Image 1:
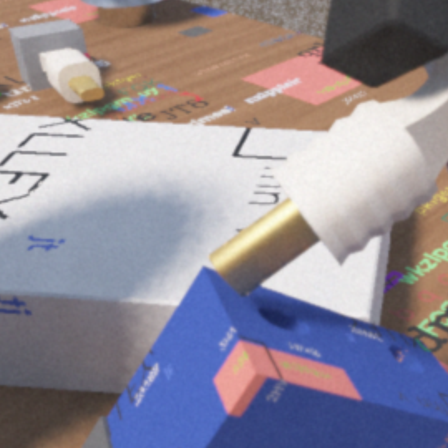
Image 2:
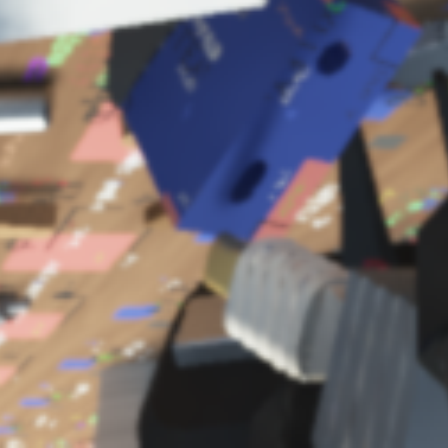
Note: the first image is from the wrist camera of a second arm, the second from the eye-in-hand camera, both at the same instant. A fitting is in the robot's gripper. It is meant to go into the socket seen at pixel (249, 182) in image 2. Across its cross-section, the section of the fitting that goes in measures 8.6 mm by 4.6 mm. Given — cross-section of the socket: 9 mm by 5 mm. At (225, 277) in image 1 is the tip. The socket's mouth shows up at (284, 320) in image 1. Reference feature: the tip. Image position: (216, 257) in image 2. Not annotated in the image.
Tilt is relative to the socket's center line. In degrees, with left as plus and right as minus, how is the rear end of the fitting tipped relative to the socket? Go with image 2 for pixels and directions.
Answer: -21°
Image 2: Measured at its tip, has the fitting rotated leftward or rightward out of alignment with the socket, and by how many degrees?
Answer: Leftward, 21°
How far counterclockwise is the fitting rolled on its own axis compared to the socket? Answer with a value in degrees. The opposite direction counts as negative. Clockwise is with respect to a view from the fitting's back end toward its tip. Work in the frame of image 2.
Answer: 5
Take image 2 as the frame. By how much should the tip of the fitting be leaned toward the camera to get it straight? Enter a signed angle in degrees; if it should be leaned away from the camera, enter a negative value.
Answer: 15°
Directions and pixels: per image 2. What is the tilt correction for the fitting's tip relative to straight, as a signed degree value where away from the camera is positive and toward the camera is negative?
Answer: -15°
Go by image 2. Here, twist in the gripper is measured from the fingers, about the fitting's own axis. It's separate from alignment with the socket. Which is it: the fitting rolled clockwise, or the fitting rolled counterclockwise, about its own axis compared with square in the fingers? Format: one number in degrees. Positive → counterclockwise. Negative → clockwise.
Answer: 9
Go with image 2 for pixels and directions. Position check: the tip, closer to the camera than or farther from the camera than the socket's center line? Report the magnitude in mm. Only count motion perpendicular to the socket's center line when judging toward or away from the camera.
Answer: Farther, 6.9 mm
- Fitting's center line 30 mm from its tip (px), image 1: (399, 150)
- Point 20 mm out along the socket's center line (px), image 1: (357, 211)
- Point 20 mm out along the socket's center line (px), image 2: (298, 272)
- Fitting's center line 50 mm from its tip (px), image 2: (420, 382)
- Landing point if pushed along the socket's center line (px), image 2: (209, 241)
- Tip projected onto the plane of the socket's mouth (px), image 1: (212, 297)
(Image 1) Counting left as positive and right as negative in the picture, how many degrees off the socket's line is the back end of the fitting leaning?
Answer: -20°
